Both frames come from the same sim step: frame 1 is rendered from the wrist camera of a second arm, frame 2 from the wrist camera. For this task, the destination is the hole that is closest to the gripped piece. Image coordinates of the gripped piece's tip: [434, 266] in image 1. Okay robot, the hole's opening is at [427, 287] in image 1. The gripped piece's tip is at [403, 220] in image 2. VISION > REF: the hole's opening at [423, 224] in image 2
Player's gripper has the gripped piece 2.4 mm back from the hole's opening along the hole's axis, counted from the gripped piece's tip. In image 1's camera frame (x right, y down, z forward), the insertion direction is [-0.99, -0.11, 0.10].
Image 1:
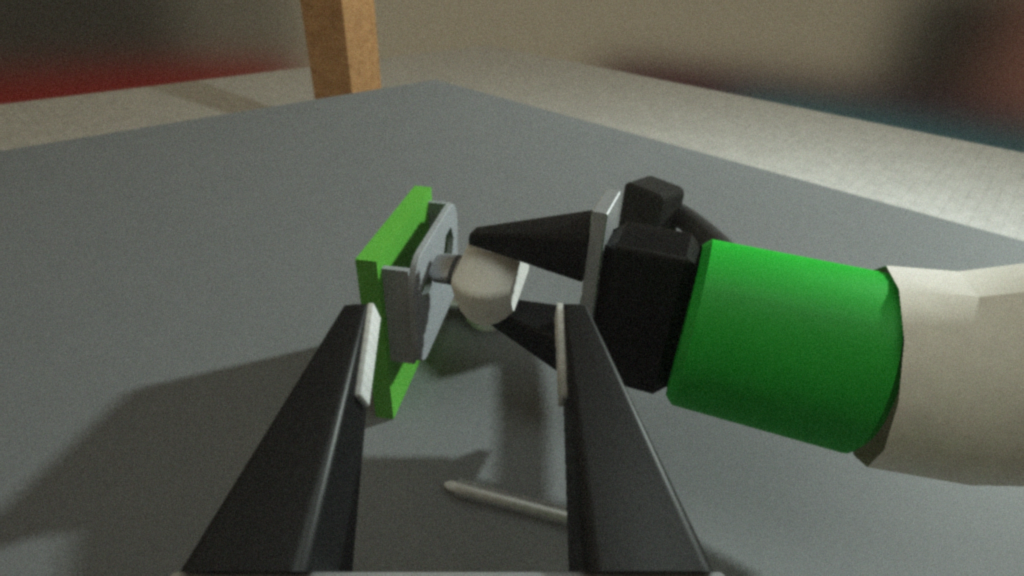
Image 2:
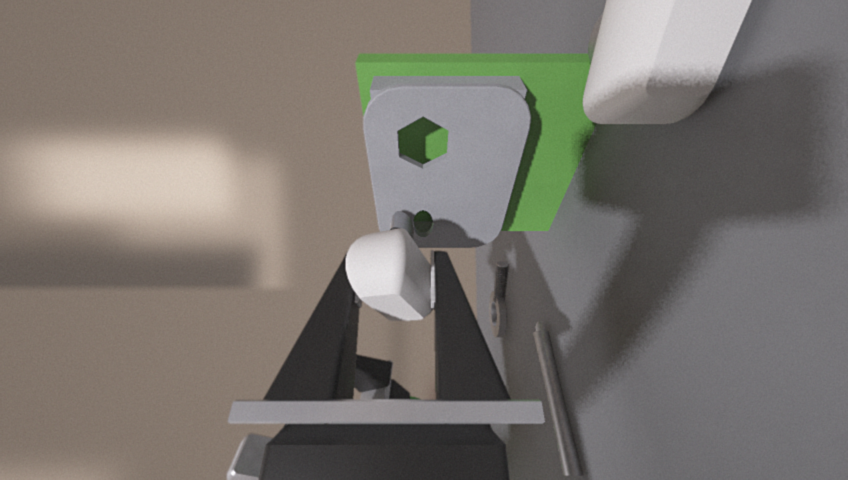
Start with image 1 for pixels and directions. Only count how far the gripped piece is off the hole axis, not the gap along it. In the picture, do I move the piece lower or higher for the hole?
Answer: Move it lower in the picture.
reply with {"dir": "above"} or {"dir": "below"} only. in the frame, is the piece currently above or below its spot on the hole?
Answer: {"dir": "above"}
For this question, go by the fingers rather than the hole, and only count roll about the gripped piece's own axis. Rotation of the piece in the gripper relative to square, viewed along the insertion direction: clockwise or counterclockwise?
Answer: Counterclockwise
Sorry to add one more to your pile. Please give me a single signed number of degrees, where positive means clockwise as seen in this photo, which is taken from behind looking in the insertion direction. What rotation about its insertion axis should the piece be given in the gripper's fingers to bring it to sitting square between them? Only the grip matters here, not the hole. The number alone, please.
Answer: 20.2
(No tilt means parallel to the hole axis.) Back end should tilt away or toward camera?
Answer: away
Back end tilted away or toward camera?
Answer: toward
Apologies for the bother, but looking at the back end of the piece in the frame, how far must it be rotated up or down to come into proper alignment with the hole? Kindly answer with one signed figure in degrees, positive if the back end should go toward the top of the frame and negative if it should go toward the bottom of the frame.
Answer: +2.2°
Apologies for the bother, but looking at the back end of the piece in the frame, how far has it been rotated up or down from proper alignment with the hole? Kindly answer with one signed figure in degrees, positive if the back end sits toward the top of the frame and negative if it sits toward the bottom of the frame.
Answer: -2.2°
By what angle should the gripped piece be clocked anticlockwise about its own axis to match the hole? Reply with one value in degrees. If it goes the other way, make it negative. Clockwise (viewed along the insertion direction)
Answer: -19.9
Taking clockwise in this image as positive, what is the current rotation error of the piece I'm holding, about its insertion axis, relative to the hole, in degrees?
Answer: -19.9°
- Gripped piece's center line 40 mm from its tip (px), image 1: [517, 279]
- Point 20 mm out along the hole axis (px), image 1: [469, 292]
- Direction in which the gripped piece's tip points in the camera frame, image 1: [-0.95, -0.15, 0.26]
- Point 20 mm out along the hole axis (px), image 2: [423, 258]
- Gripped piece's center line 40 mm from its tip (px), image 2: [394, 305]
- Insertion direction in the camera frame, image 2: [0.00, -0.75, 0.66]
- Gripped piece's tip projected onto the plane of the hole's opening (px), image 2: [403, 216]
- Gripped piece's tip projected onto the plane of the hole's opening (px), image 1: [429, 266]
